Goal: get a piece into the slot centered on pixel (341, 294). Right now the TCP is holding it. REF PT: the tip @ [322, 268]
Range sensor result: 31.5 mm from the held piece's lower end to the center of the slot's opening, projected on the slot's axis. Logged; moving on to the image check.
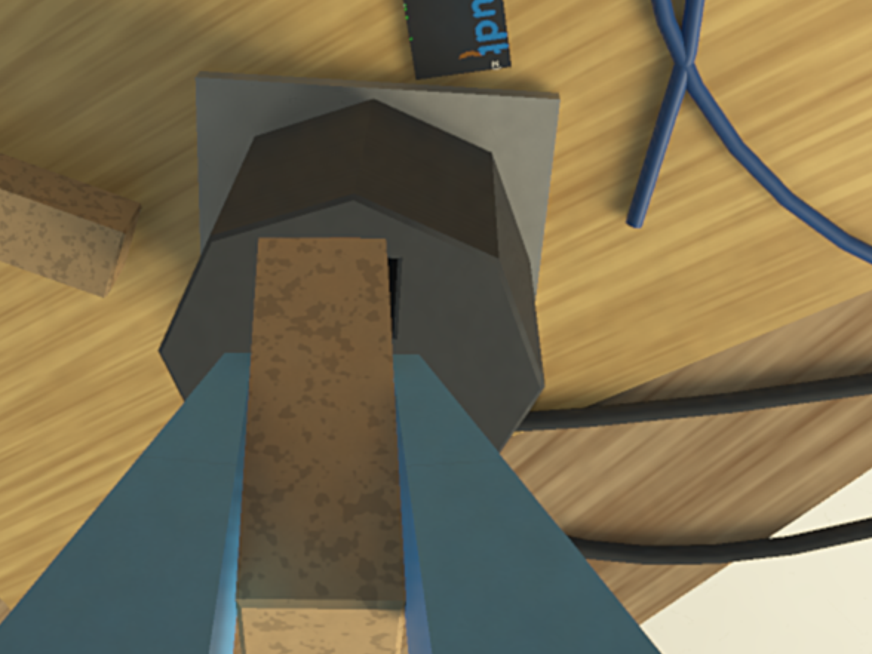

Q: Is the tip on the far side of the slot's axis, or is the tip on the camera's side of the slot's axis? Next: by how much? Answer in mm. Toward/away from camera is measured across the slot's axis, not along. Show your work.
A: Tip at [322, 268], slot at [341, 294]
Gap along the axis ≈ 31.5 mm
Pushed straight in, it lands at [340, 191]
Its miss has a component of 100.2 px towards the camera
Scale that way ≈ 4.17 px/mm
Offset = 100.2 / 4.17 = 24.0 mm
So: Camera's side, 24.0 mm
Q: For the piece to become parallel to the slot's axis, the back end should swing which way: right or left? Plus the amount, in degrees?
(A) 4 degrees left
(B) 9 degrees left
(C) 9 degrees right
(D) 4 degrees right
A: B
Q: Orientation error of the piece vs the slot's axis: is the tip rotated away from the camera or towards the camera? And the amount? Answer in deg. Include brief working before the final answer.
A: Tip at [322, 268]
50 mm back along its center line: [320, 531]
If it were straight, that would be at [278, 454]
The difference has a component of 78.7 px away from the camera
At about 5.55 px/mm, that's 78.7 / 5.55 = 14.2 mm
Its back end leans asin(14.2 / 50) = 16° that way, so its tip points towards the camera
So: Towards, 16 degrees
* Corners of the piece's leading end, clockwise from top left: [263, 237], [380, 238], [377, 297], [266, 297]
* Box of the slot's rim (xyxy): [287, 251, 398, 335]
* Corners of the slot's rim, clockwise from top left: [288, 251], [398, 260], [393, 335], [287, 326]
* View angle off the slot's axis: 32 degrees
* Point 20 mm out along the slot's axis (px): [331, 347]
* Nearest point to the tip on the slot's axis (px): [324, 382]
